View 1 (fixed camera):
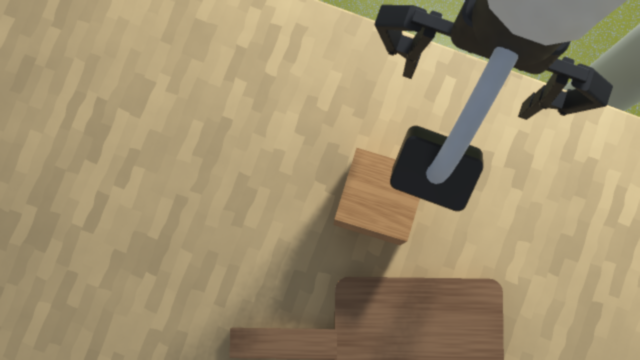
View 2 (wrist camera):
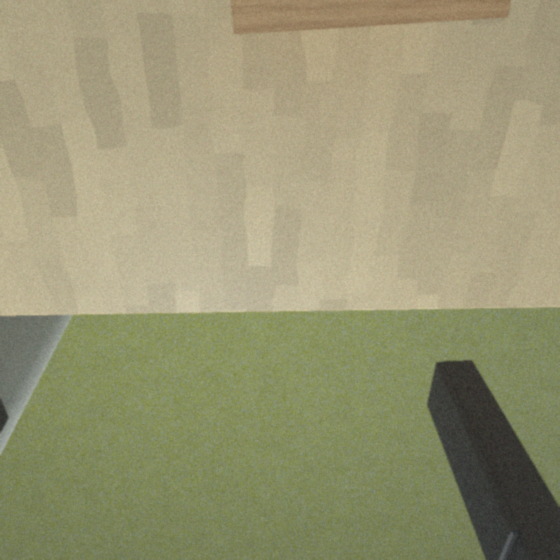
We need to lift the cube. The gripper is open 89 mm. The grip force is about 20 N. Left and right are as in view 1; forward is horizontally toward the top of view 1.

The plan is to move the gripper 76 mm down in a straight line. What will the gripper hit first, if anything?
Nothing
